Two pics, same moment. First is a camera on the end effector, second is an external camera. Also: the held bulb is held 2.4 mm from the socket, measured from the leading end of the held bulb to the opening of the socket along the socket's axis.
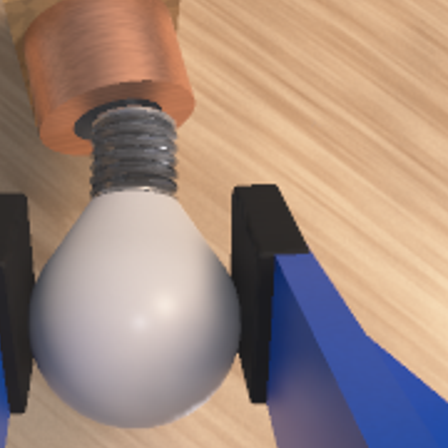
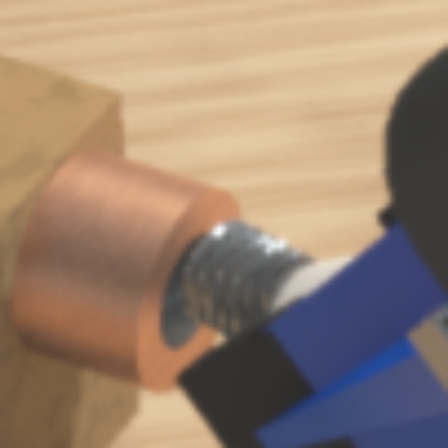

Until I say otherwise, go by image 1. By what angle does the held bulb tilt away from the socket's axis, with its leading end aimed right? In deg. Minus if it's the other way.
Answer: 12.7

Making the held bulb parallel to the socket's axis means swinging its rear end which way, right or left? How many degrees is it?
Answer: 12.7° right

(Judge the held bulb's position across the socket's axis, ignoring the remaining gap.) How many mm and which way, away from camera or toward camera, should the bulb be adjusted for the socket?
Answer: 2.6 mm away from the camera.

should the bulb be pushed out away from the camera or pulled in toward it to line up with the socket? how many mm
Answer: pushed out away from the camera, 2.6 mm

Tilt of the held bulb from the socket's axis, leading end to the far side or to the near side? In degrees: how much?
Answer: 1.0° to the far side

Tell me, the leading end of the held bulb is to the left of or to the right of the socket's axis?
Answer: Right

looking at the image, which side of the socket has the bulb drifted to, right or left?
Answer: right
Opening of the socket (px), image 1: (118, 121)
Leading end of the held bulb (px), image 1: (134, 123)
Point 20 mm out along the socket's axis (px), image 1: (145, 234)
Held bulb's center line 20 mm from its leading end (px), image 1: (134, 243)
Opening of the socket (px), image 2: (190, 291)
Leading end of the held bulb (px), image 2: (215, 268)
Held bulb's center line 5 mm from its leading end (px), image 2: (246, 285)
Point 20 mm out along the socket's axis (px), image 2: (335, 338)
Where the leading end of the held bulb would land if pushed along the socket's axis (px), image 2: (198, 262)
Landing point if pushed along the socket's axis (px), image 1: (131, 110)

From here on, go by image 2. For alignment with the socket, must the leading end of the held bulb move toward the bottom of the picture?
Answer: Yes

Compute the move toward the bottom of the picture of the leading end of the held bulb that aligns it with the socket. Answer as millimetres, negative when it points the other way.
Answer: 3.6
